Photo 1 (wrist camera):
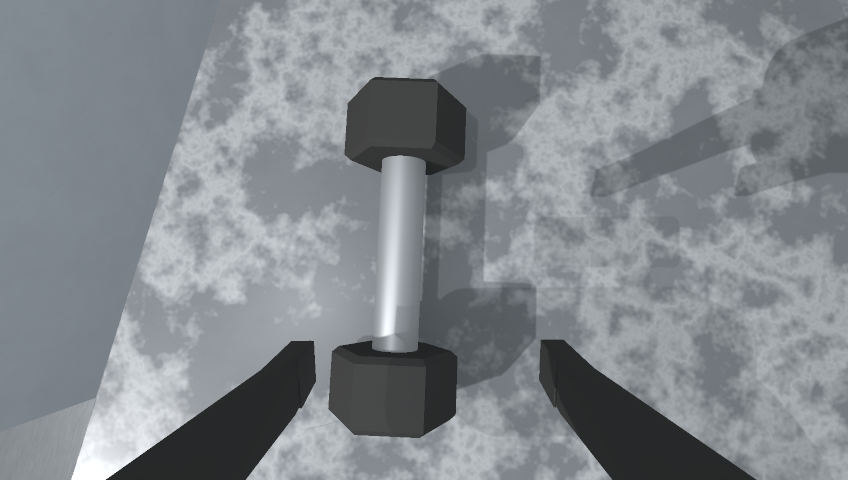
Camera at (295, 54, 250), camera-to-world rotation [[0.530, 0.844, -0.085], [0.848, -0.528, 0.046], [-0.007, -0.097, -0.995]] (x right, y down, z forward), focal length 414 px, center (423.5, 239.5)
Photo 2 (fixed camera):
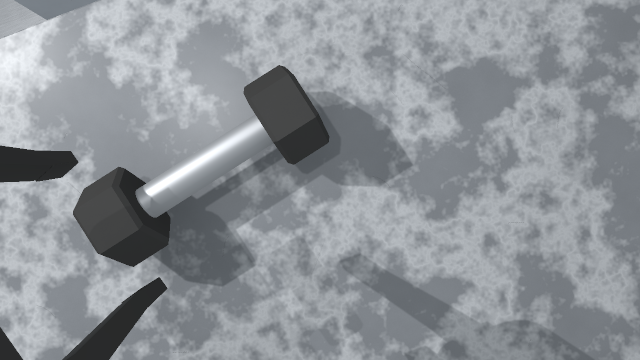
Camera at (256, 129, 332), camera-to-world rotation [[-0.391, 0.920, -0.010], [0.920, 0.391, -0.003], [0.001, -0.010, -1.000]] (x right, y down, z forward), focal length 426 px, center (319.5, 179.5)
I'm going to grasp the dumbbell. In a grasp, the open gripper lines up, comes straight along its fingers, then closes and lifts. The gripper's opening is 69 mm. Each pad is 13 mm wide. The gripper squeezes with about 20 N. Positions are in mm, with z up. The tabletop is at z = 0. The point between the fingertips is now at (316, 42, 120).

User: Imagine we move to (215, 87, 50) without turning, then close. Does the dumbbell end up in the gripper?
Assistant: No.
